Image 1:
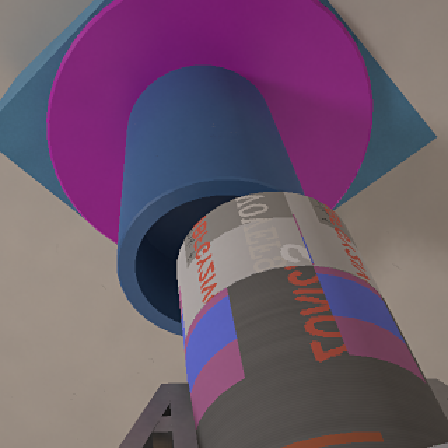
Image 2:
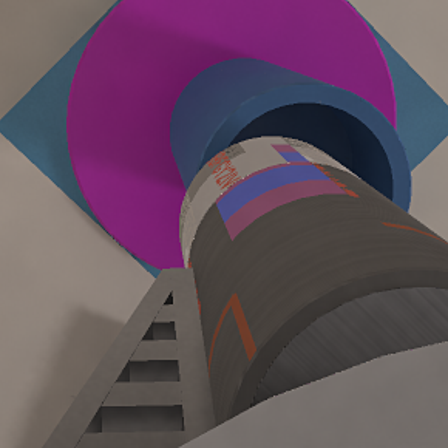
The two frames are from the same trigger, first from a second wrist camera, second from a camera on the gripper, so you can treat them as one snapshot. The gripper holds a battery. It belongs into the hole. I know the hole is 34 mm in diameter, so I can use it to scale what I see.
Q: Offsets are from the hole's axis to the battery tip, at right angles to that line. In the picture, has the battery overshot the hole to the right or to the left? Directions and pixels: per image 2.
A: It has overshot to the left.
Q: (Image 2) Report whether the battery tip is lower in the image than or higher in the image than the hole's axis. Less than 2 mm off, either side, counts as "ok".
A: Lower
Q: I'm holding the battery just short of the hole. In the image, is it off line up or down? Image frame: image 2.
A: down
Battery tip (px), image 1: (263, 264)
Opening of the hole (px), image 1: (219, 267)
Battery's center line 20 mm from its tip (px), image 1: (286, 342)
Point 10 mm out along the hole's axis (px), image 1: (224, 300)
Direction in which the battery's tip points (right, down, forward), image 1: [-0.02, -0.55, 0.83]
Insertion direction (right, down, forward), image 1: [0.01, -0.54, 0.84]
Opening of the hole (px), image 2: (304, 192)
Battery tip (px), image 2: (270, 226)
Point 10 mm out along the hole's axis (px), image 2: (320, 208)
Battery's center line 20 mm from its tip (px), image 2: (297, 269)
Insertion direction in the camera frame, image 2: [-0.04, -0.10, 0.99]
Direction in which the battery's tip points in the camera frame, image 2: [-0.01, -0.09, 1.00]
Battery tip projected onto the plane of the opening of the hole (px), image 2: (264, 217)
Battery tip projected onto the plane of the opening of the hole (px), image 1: (259, 248)
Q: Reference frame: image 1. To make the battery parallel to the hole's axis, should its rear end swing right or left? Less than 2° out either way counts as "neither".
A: neither
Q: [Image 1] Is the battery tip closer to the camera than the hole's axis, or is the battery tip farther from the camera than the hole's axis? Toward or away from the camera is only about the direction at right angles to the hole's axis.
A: Closer
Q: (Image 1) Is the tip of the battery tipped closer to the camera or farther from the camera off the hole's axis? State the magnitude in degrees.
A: 1° closer
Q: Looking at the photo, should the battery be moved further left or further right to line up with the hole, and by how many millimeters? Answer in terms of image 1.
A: Further left, 8 mm
